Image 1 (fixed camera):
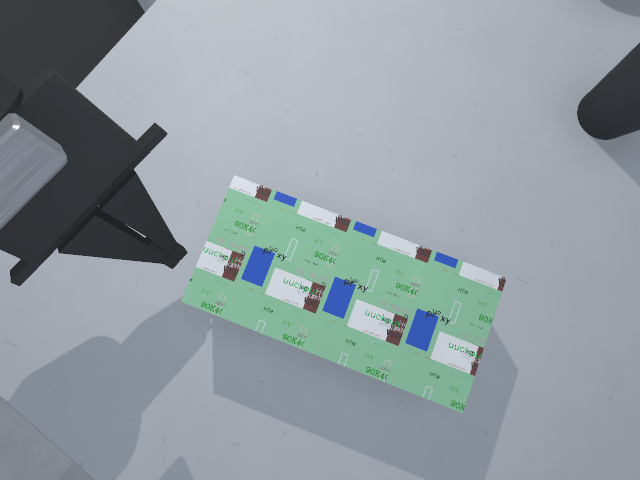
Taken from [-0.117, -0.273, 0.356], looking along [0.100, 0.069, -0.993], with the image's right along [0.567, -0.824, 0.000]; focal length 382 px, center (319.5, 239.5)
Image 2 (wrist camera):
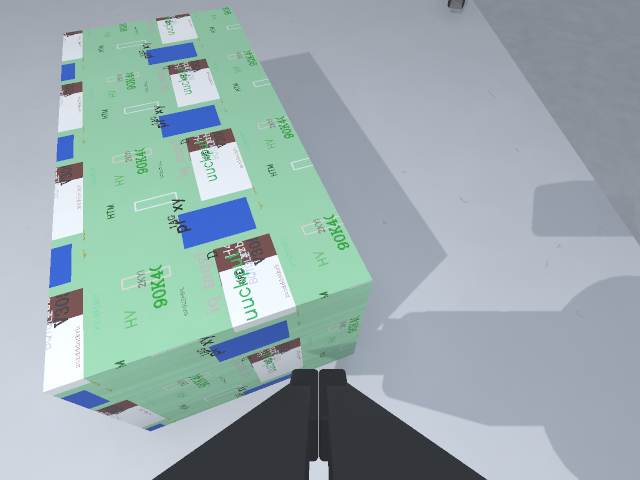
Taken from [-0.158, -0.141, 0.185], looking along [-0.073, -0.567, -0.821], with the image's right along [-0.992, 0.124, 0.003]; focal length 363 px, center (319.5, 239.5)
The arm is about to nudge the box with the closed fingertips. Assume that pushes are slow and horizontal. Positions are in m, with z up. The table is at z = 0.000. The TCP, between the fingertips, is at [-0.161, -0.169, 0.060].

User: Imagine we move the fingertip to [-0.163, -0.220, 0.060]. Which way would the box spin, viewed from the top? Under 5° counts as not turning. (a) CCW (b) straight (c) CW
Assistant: a

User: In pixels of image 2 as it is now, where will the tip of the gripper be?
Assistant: [308, 255]

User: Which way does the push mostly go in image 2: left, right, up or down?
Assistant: up

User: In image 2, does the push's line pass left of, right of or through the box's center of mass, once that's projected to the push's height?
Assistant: Right of it

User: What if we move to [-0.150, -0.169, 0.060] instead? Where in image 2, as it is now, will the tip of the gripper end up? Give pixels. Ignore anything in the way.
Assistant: [284, 390]

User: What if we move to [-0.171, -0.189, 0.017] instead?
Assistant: [335, 359]
